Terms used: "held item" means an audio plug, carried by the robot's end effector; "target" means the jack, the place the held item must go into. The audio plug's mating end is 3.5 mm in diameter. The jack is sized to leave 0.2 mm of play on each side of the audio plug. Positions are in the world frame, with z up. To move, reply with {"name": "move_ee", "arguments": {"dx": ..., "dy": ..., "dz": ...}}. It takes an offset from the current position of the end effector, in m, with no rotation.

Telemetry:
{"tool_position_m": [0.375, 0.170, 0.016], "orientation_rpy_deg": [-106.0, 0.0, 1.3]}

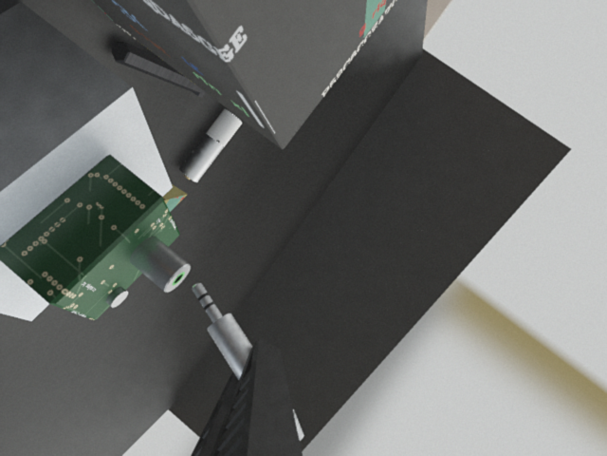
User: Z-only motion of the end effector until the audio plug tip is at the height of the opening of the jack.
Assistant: {"name": "move_ee", "arguments": {"dx": 0.000, "dy": 0.000, "dz": -0.005}}
